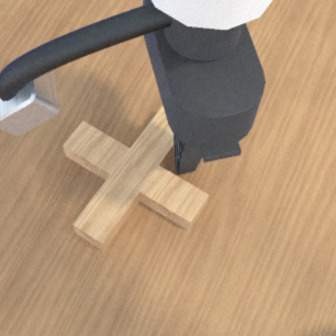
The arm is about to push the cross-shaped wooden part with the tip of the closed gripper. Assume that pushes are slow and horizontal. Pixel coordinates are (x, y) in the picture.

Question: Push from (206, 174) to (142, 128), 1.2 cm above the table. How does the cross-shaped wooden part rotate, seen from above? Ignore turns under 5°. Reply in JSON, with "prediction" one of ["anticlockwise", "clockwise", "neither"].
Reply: {"prediction": "anticlockwise"}
